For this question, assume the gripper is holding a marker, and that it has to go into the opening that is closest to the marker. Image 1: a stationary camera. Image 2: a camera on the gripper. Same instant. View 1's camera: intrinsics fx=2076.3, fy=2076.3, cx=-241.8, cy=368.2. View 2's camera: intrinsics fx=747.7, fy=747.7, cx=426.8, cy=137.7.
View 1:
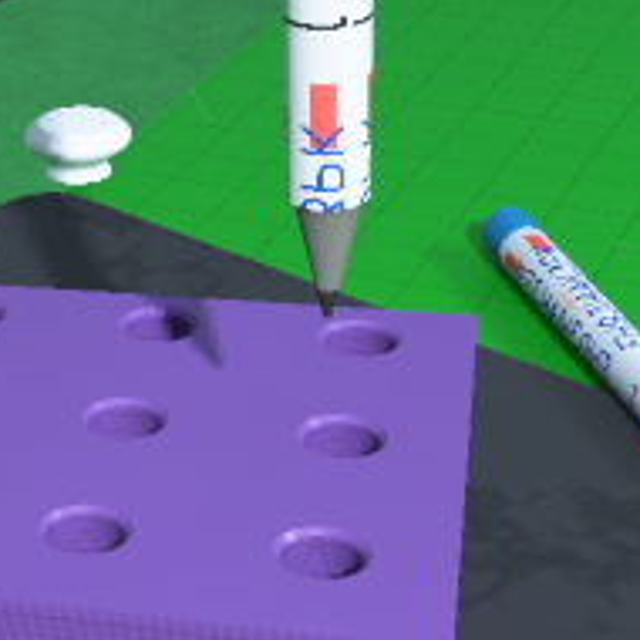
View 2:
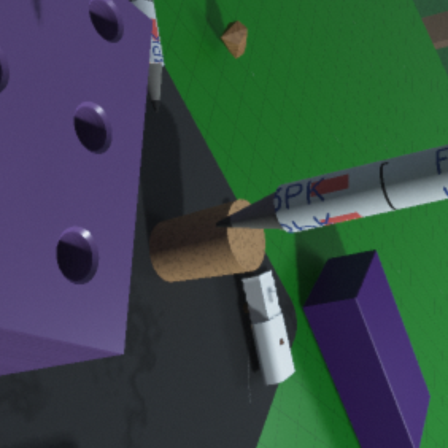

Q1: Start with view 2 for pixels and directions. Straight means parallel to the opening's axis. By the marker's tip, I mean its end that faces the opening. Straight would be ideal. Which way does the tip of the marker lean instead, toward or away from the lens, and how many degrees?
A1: Away from the lens, 2°
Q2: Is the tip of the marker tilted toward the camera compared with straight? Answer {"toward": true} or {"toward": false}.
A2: {"toward": false}
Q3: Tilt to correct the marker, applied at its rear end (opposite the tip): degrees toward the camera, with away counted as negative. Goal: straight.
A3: -2°
